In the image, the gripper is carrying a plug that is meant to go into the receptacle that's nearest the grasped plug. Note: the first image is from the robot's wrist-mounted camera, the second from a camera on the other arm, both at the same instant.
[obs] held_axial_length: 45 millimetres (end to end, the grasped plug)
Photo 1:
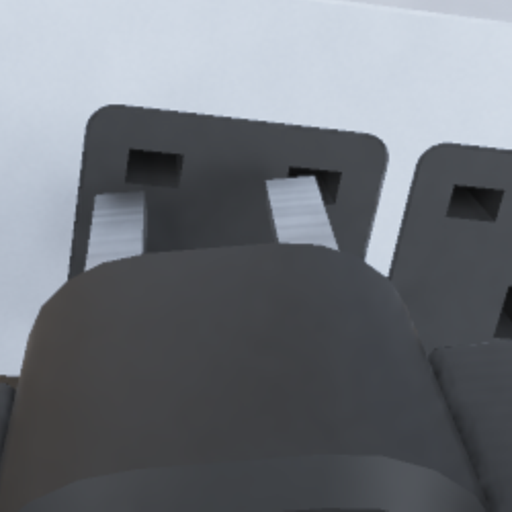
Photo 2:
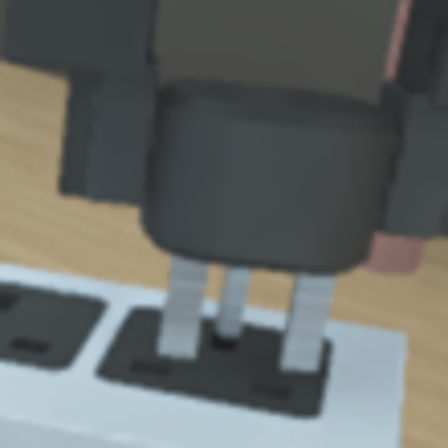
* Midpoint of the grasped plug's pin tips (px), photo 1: (210, 253)
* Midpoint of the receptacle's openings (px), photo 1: (223, 238)
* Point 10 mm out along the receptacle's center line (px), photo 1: (231, 282)
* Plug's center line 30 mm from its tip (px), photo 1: (229, 465)
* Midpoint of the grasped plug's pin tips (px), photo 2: (230, 344)
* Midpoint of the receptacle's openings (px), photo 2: (218, 357)
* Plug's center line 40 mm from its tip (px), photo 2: (269, 127)
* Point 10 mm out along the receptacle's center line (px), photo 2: (225, 309)
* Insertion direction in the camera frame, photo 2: [-0.06, 0.85, 0.53]
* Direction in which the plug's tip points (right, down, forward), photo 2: [-0.10, 0.90, 0.42]
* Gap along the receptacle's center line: 3 mm
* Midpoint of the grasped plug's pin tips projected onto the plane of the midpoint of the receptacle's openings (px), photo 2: (228, 357)
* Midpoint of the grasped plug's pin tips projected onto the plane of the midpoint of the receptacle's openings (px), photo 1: (209, 241)
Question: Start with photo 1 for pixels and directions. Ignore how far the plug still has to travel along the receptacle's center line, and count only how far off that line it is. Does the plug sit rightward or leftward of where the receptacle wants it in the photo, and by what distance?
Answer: Leftward, 2 mm
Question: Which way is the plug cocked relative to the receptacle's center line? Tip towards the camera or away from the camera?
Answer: Towards
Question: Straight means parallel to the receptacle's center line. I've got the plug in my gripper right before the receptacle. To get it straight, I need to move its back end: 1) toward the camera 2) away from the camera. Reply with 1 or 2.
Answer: 1
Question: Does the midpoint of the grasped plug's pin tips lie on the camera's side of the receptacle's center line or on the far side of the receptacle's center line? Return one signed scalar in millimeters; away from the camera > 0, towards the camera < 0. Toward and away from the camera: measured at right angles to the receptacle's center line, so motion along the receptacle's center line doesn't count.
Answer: 0
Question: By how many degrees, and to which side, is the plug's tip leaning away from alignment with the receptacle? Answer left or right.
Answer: 3 degrees, right
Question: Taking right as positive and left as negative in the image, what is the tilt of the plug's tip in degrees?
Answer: 3°
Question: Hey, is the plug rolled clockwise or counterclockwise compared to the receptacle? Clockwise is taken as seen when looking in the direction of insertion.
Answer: Counterclockwise
